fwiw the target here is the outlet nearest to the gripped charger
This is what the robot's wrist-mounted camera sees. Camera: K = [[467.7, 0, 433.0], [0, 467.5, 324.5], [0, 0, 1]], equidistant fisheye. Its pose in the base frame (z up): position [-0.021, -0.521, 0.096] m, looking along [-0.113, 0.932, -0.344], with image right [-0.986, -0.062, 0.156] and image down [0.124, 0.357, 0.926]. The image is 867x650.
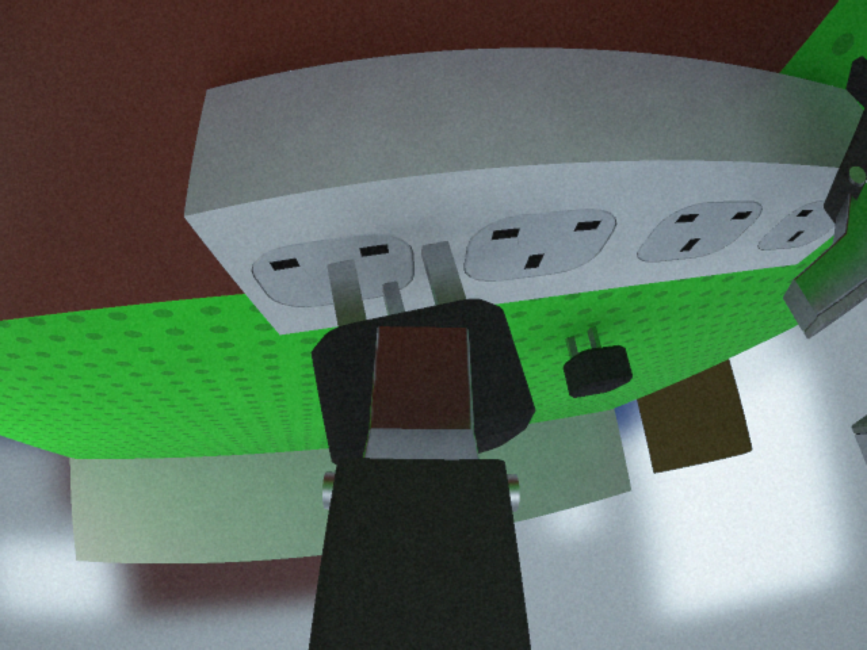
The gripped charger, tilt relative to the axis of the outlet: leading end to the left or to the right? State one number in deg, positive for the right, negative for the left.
-5
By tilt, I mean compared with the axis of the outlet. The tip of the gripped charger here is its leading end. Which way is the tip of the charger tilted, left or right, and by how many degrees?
Left, 5 degrees
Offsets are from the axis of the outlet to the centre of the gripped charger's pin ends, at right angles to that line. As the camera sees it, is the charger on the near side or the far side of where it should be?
the near side
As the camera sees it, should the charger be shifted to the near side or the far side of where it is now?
the far side
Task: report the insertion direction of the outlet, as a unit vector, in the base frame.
[0.00, 0.00, -1.00]
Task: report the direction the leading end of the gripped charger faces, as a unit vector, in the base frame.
[0.09, 0.03, -1.00]
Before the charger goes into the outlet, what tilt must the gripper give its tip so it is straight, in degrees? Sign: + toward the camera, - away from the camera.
+2°
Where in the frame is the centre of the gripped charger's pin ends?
(389, 274)
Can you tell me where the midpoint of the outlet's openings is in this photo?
(335, 275)
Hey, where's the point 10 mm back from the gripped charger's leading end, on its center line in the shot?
(397, 310)
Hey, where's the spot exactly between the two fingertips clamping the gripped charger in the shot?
(421, 408)
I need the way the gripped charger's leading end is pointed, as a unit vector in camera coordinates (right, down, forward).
[-0.25, -0.90, 0.36]
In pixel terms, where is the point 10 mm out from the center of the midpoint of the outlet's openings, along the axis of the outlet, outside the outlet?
(338, 310)
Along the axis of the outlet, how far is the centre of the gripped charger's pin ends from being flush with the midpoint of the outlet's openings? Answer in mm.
3 mm
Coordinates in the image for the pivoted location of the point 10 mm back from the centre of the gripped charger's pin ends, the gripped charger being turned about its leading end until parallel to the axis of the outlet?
(394, 311)
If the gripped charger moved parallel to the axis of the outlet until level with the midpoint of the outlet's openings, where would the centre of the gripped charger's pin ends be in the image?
(387, 263)
